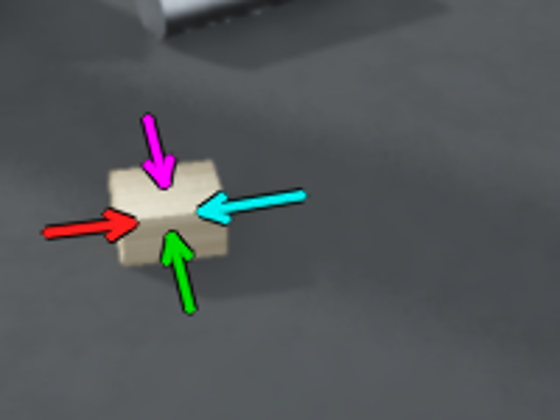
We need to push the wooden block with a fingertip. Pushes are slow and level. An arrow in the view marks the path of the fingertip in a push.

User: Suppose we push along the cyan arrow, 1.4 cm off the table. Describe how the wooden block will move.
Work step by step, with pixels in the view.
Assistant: The push goes from (301, 195) to (202, 211).
In the view, it goes mostly left.
The center of mass is at (168, 212). Projected to the push's height, it's at (167, 200).
The push's line passes below the center of mass.
Pushing left, below the center of mass, turns it clockwise.
Answer: It slides, and turns clockwise by about 20° (seen from above).
